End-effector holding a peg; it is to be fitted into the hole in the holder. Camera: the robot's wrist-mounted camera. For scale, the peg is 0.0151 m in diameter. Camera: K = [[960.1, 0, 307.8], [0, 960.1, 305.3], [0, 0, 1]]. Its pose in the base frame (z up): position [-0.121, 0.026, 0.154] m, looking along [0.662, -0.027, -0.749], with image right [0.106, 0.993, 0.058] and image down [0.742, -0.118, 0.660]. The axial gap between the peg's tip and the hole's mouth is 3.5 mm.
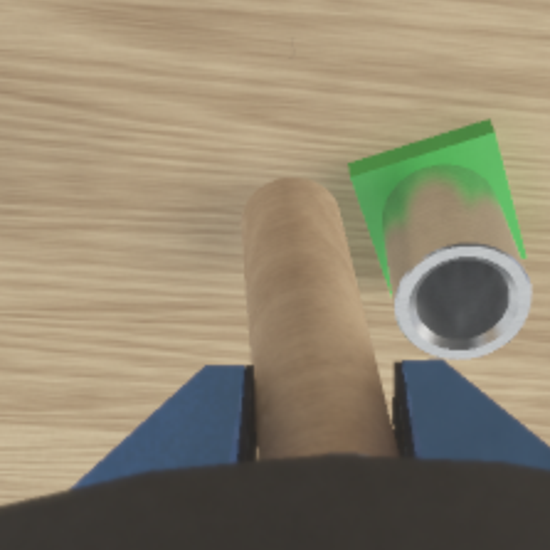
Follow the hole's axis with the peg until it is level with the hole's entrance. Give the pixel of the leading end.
(291, 211)
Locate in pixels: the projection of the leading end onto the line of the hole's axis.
(466, 316)
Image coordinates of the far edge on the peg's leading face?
(298, 263)
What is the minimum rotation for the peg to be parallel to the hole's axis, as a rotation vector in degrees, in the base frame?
[5, -4, 1]
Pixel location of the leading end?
(290, 222)
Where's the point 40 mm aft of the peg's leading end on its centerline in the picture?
(317, 394)
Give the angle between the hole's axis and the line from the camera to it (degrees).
33°
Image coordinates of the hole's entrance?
(463, 304)
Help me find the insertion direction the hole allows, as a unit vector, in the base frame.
[0.17, 0.04, -0.98]
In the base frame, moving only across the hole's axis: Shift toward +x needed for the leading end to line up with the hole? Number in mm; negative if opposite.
19.6
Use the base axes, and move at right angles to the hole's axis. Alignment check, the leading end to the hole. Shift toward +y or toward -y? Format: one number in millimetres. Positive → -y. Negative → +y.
-25.9
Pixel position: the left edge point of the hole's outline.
(416, 311)
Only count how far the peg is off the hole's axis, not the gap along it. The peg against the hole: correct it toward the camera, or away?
away
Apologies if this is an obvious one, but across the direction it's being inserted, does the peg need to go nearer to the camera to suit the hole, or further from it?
further
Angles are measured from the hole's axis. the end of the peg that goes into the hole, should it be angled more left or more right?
right
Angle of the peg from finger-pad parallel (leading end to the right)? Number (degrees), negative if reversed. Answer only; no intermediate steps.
-5
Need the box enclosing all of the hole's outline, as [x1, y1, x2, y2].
[416, 263, 510, 343]
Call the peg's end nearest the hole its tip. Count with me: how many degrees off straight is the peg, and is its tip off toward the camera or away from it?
4 degrees, toward the camera.
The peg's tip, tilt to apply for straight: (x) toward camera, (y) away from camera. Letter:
y
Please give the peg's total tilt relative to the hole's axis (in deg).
6°
